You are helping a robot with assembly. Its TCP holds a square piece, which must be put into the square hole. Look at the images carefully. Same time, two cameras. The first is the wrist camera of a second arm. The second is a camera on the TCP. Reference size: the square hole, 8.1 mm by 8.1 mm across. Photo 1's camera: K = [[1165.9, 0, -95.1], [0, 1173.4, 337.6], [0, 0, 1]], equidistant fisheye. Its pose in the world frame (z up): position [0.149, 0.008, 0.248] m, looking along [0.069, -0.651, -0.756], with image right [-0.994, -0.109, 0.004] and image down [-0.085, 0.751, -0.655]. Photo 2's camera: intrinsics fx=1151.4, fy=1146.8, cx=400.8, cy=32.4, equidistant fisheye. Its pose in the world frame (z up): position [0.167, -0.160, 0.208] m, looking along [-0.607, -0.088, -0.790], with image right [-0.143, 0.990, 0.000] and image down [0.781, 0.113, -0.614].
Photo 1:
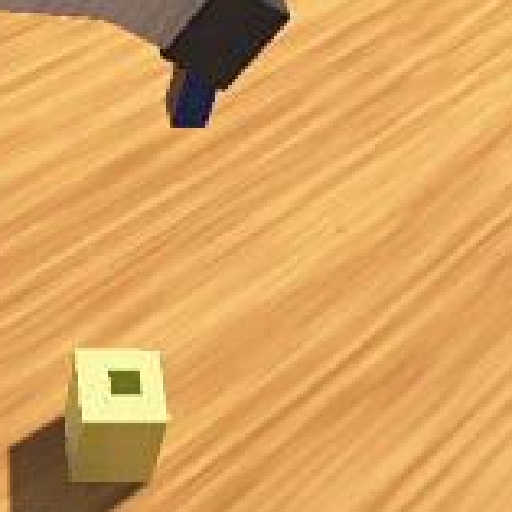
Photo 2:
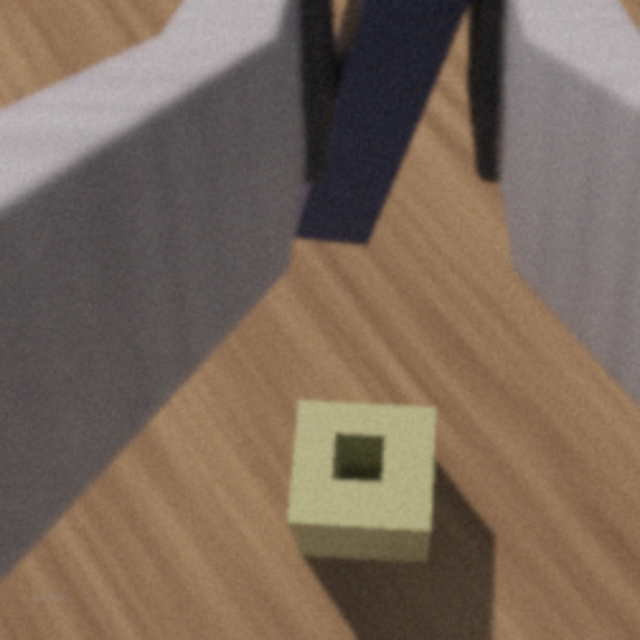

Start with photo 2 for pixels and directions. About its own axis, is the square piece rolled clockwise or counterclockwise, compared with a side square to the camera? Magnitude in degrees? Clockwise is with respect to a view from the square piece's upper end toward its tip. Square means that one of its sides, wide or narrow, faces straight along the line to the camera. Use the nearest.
15 degrees counterclockwise

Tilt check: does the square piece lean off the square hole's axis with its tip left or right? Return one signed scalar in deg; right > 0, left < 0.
-12

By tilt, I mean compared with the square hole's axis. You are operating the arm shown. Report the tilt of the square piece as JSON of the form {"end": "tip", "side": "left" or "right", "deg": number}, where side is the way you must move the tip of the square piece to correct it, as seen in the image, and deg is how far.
{"end": "tip", "side": "right", "deg": 12}

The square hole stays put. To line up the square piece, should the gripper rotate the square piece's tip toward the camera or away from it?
Rotate the tip 2° toward the camera.

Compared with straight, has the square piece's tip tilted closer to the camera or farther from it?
Farther from the camera.
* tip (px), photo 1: [185, 113]
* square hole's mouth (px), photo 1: [125, 382]
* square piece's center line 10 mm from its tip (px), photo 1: [194, 80]
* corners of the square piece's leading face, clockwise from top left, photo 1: [164, 99], [199, 99], [205, 128], [170, 128]
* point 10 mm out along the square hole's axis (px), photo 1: [131, 356]
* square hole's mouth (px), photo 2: [358, 457]
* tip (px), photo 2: [332, 210]
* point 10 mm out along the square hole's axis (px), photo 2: [356, 439]
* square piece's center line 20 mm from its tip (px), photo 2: [370, 99]
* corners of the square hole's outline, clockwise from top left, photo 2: [335, 432], [385, 435], [382, 482], [331, 479]
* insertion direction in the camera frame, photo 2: [0.00, 0.61, 0.79]
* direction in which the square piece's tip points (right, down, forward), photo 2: [-0.21, 0.59, 0.78]
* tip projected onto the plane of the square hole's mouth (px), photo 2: [359, 456]
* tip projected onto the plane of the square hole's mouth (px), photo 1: [126, 383]
